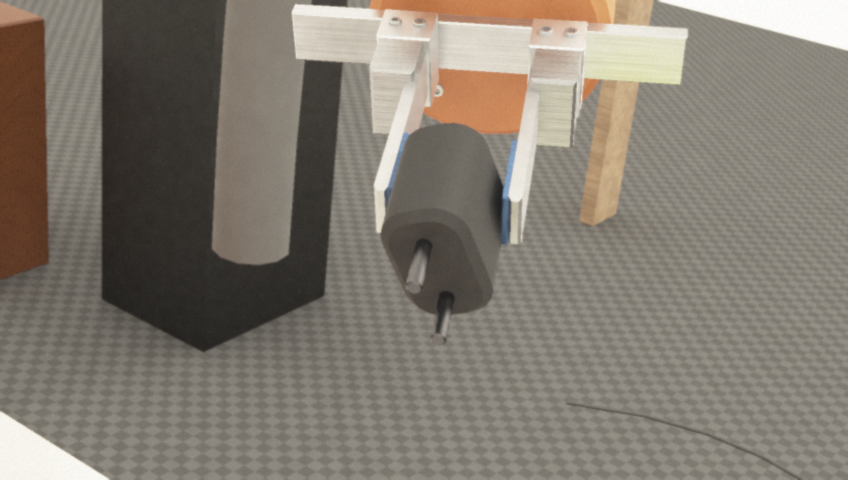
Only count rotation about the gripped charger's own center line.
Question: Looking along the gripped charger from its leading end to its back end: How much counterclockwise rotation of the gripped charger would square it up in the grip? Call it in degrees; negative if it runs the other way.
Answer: -17.3
